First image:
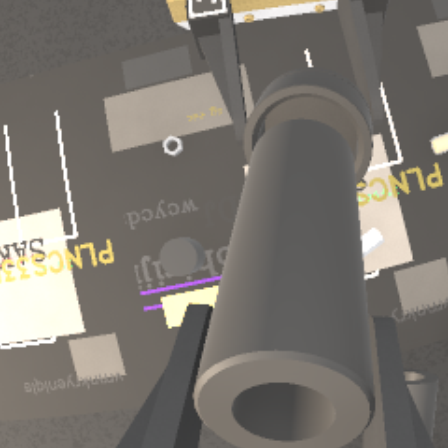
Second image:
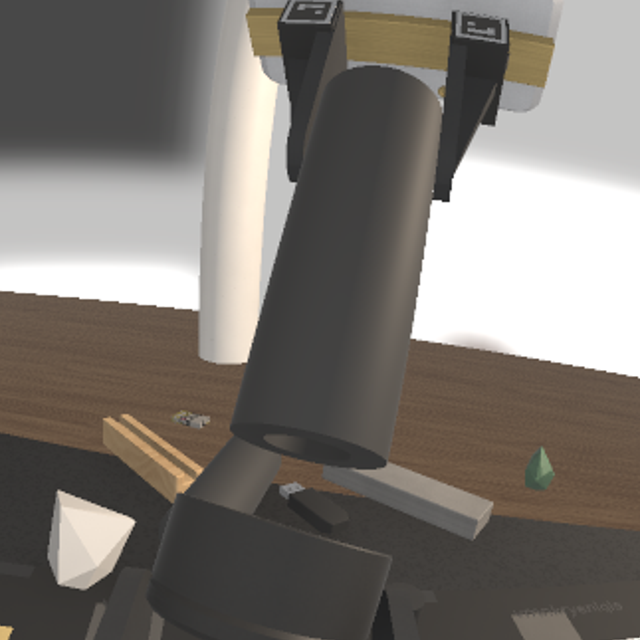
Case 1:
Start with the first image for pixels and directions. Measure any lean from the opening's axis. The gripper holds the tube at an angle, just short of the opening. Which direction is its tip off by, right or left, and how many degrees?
Left, 4.3 degrees
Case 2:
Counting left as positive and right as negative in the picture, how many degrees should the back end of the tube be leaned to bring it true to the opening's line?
4.3°
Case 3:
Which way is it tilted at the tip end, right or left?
left
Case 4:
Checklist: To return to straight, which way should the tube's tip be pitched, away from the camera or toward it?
The tip should be pitched 1.8° away from the camera.
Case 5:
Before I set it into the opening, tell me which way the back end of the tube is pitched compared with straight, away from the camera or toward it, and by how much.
Away from the camera by 1.8°
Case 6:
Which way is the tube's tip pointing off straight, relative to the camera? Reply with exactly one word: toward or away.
toward
